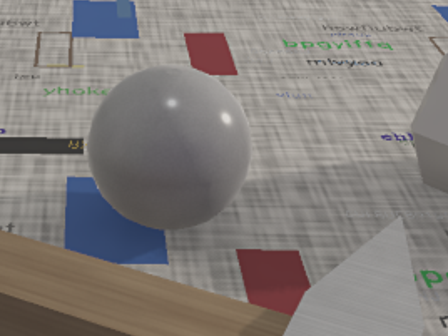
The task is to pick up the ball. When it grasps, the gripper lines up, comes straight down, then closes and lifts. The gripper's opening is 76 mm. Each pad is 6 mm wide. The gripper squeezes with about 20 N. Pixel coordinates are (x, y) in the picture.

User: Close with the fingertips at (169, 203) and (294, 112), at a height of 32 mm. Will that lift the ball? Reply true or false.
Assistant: false
